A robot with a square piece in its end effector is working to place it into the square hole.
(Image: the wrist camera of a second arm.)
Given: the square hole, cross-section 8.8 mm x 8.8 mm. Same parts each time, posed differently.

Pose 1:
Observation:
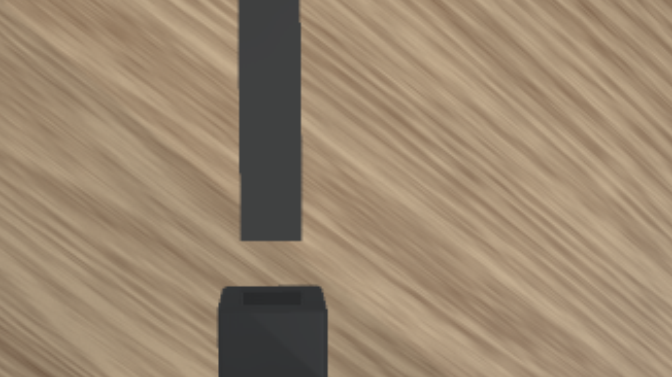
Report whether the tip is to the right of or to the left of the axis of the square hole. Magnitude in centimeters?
0.00 cm
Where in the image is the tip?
(271, 235)
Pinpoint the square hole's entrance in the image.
(272, 296)
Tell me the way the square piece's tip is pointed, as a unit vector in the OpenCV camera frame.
[0.01, 1.00, 0.06]

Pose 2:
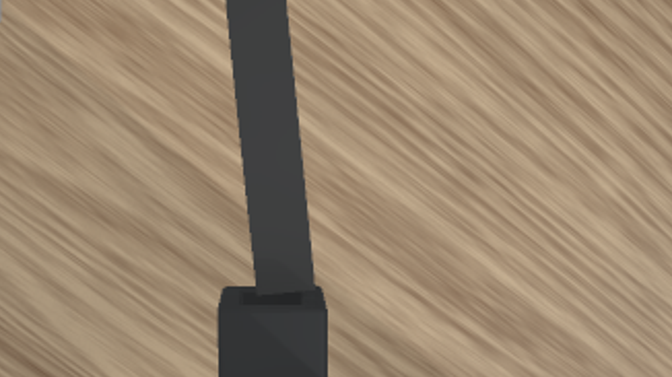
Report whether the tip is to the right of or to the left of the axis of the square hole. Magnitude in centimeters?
right, 0.21 cm
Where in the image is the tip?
(286, 285)
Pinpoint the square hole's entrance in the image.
(272, 296)
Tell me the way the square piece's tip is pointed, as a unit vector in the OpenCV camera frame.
[0.10, 0.99, 0.08]

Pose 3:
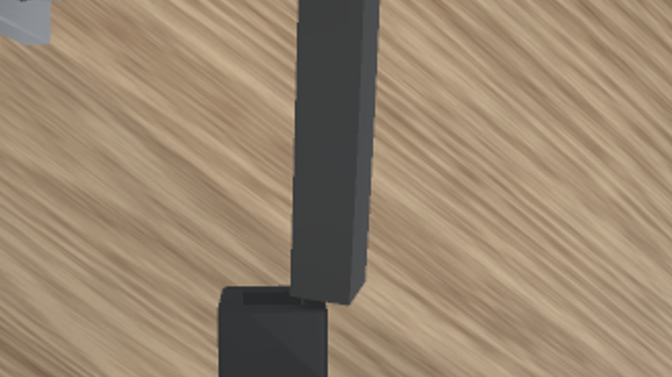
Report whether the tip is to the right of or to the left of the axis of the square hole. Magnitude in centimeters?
right, 0.81 cm
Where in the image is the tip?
(328, 288)
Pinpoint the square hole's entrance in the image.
(272, 296)
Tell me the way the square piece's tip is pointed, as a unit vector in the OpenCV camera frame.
[-0.02, 0.96, 0.26]
